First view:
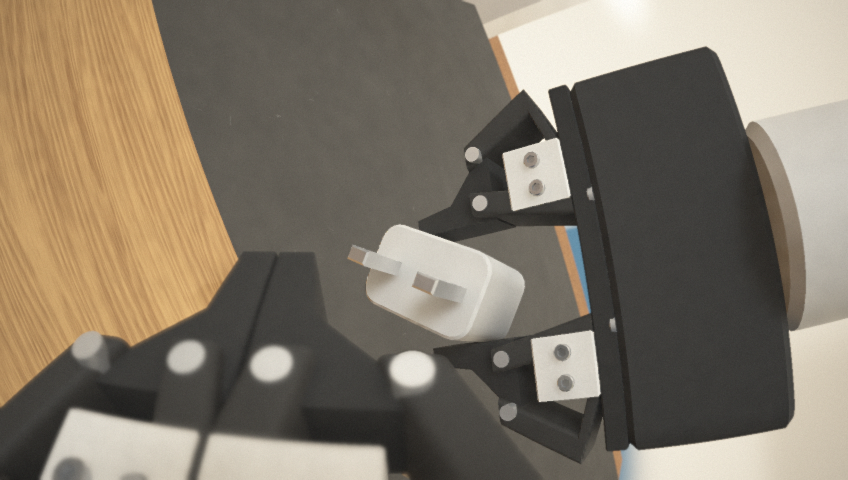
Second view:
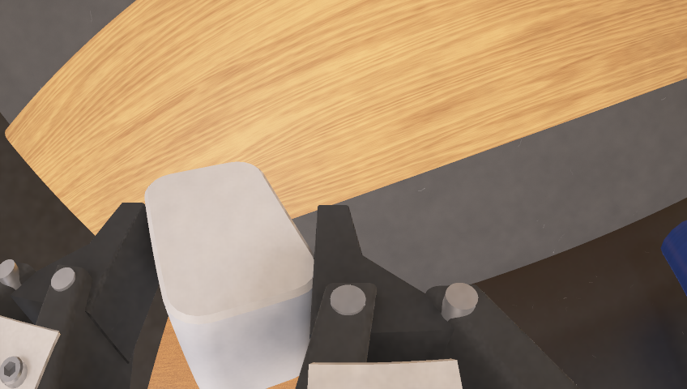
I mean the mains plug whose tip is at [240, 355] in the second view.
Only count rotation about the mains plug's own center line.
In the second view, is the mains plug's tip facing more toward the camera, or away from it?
away
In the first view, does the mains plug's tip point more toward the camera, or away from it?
toward
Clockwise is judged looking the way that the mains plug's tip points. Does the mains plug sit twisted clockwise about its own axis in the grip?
no
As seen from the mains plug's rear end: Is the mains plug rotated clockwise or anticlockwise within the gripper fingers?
anticlockwise
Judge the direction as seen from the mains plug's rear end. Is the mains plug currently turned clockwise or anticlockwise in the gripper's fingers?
anticlockwise
